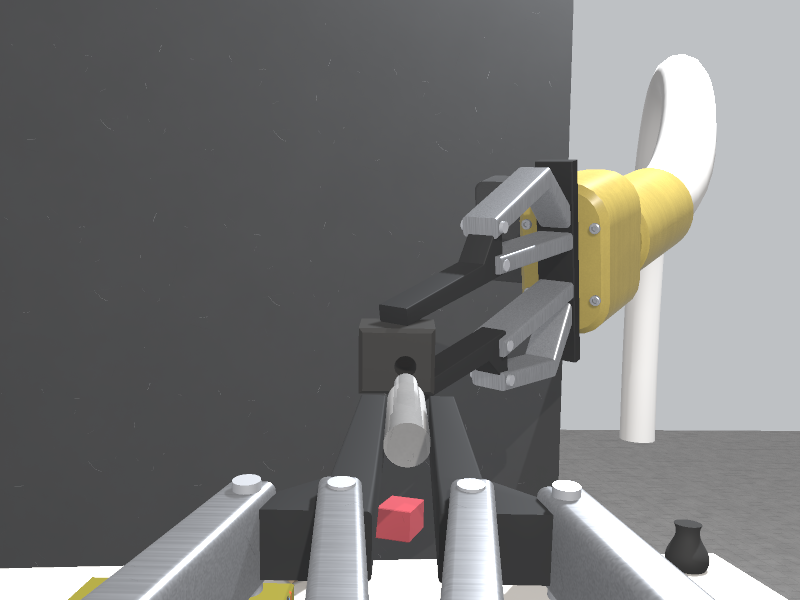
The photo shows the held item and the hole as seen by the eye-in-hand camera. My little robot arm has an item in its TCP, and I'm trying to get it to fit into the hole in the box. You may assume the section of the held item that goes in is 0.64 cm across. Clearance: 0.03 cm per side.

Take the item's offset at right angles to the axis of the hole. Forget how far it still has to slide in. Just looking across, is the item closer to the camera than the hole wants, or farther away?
closer
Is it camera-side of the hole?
Yes.
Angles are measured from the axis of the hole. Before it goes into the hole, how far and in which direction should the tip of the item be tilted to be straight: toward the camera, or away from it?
3.2° away from the camera
